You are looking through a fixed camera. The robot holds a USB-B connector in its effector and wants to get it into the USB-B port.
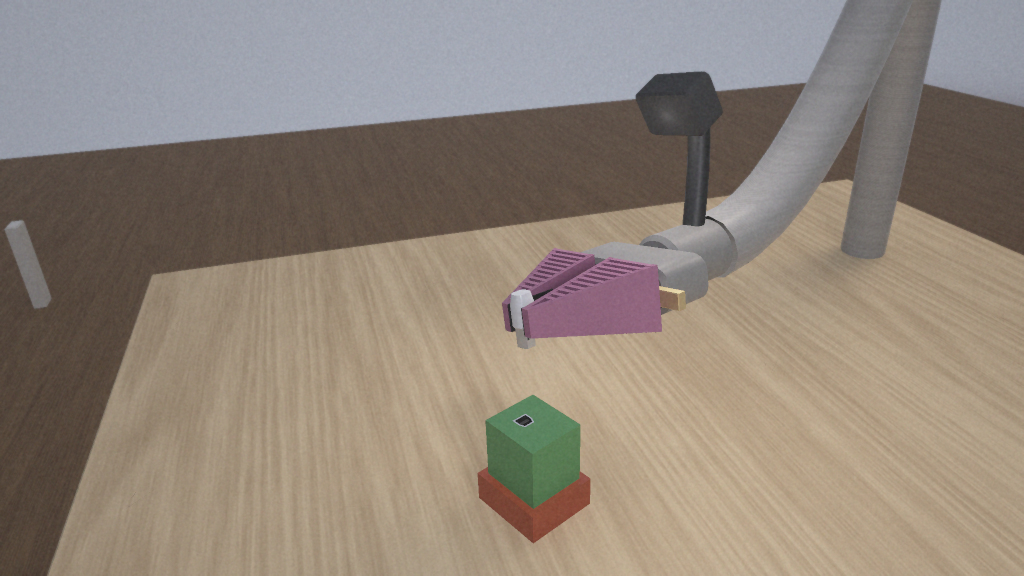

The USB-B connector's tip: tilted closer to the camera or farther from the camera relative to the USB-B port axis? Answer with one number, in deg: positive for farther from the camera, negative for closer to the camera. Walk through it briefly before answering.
If it were straight, the USB-B connector would be seen about 58° from end-on
It's seen about 69° from end-on
Its back end leans 69 - 58 = 11° farther from the camera, so its tip points closer to the camera
=> -11

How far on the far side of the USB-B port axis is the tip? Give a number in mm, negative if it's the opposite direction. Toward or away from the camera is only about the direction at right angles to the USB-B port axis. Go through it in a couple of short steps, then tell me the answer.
Tip at [527, 346], USB-B port at [524, 420]
Gap along the axis ≈ 59.1 mm
Pushed straight in, it lands at [529, 433]
Its miss has a component of 12.4 px closer to the camera
Scale that way ≈ 1.07 px/mm
Offset = 12.4 / 1.07 = 11.6 mm
=> -11.6

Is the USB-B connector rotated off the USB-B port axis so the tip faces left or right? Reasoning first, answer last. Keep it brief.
Tip at [527, 346]
30 mm back along its center line: [520, 293]
If it were straight, that would be at [526, 297]
The difference has a component of 5.7 px left
At about 1.9 px/mm, that's 5.7 / 1.9 = 3.0 mm
Its back end leans asin(3.0 / 30) = 6° that way, so its tip points right
=> right
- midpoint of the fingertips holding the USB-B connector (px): [516, 320]
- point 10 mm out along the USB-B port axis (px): [524, 407]
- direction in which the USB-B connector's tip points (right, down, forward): [0.12, 0.95, 0.28]
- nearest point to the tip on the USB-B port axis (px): [522, 335]
